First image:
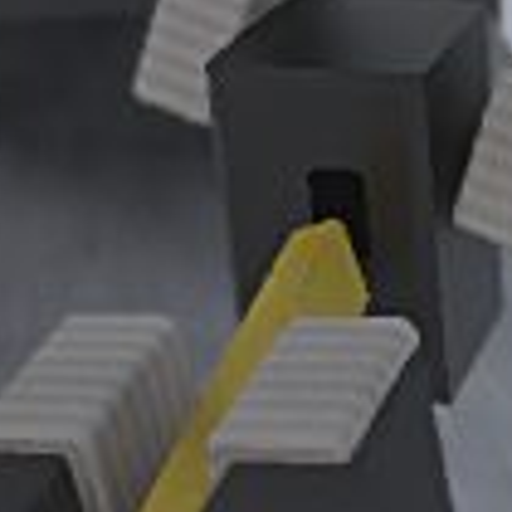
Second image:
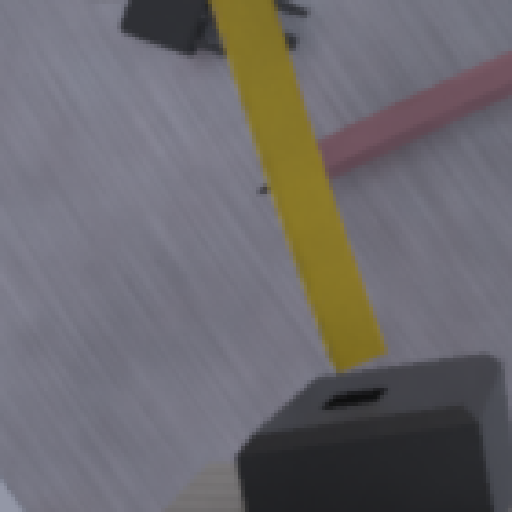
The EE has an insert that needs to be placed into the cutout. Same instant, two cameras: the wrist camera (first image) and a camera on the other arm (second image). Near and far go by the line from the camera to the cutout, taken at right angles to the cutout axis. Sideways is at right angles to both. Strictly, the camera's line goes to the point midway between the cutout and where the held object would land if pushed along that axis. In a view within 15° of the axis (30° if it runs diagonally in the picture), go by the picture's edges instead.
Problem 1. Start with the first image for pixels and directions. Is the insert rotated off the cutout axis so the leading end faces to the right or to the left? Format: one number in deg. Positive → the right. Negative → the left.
-4
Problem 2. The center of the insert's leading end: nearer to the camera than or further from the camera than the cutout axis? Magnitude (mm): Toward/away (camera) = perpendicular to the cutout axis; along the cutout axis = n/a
Further, 3.2 mm
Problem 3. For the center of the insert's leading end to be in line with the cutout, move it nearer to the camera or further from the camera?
Nearer
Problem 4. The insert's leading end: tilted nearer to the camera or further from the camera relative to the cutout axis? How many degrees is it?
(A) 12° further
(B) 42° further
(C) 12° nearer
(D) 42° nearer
A
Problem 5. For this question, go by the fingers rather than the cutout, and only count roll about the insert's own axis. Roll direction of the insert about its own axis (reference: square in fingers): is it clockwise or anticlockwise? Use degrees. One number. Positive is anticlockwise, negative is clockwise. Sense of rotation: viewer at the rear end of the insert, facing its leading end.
12
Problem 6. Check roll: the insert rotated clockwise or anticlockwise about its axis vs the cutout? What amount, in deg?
Anticlockwise, 16°
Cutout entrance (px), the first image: [339, 213]
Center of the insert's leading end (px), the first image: [329, 268]
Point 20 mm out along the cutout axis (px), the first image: [262, 313]
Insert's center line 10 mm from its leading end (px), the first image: [311, 307]
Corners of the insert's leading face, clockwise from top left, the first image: [287, 233], [340, 217], [371, 303], [319, 318]
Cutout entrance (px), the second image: [354, 398]
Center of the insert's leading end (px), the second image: [357, 355]
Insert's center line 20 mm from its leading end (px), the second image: [289, 158]
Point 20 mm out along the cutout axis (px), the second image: [325, 184]
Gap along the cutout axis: 3.4 mm
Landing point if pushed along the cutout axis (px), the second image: [362, 390]
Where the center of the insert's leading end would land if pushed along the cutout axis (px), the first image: [341, 252]
